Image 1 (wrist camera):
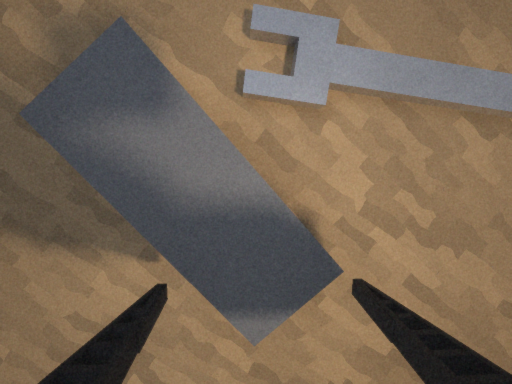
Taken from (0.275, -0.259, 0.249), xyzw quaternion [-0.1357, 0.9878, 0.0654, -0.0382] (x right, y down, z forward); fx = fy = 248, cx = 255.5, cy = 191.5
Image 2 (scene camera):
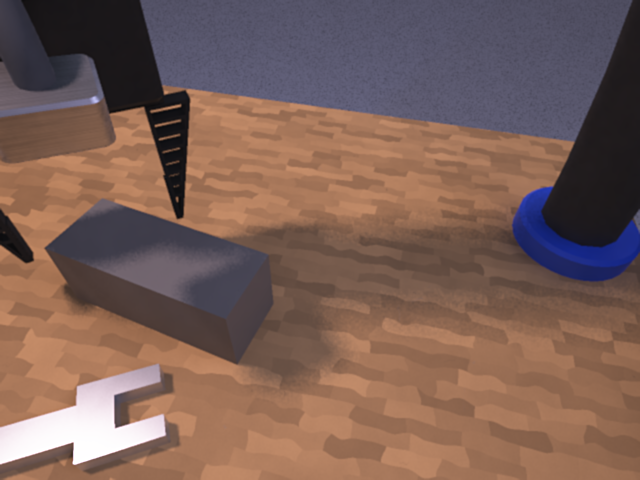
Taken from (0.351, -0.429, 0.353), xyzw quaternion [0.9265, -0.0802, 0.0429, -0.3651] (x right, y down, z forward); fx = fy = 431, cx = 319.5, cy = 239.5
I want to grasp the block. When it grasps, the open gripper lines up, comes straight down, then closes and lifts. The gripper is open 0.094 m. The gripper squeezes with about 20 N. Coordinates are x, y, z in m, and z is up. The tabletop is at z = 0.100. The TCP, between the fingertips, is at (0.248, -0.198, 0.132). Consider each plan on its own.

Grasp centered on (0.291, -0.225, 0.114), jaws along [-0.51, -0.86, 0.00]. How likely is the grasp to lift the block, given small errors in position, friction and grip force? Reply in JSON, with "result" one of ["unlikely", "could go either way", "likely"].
{"result": "likely"}

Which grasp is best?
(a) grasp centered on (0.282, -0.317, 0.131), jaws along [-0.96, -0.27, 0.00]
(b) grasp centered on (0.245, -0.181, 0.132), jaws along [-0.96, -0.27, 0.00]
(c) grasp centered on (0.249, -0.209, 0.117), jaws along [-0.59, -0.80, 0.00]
(c)

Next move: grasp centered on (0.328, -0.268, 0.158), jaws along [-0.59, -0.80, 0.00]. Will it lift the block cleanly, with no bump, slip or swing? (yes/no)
no

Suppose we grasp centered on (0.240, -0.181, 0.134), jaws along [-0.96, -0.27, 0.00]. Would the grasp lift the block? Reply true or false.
false

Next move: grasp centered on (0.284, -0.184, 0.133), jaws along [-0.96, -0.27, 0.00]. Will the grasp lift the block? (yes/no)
no

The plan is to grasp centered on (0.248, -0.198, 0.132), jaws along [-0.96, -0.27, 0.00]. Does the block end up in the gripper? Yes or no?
No
